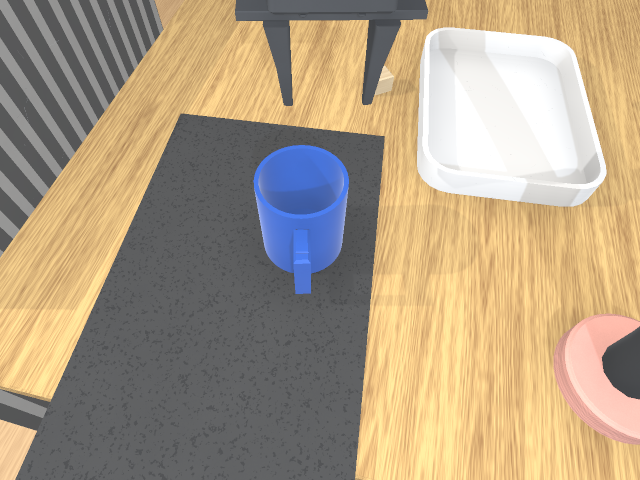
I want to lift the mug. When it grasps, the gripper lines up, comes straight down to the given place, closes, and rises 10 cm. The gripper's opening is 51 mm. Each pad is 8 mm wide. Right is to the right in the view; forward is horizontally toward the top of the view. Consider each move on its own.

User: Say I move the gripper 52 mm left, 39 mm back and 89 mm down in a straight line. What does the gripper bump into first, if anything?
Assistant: The mug

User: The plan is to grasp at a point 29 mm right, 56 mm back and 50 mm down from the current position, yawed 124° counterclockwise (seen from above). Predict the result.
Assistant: A finger hits the mug on the way in.

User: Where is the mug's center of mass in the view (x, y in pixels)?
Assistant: (302, 222)

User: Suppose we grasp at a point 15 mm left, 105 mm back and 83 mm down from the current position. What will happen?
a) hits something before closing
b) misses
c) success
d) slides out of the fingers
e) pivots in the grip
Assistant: c

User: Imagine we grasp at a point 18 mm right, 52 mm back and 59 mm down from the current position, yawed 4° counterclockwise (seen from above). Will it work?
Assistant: Yes.

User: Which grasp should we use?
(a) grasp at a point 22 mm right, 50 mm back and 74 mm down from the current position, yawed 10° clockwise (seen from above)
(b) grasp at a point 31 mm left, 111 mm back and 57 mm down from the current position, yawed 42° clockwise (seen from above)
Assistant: (a)

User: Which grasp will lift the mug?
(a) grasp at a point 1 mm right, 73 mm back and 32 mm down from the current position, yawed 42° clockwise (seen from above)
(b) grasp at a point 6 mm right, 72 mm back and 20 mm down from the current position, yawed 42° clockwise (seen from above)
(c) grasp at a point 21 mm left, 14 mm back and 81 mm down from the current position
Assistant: (a)

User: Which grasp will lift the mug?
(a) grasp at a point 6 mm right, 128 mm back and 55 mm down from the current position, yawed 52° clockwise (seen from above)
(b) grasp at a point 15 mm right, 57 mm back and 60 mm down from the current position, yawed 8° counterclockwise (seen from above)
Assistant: (b)

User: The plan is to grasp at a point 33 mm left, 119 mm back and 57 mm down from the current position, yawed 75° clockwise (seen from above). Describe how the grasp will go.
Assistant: The fingers miss it, and close on air.

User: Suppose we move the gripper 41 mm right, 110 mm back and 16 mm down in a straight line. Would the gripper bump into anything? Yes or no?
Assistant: No

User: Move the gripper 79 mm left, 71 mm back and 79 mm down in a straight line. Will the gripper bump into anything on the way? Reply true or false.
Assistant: true

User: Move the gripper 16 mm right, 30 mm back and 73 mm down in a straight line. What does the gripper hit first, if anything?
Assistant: The mug
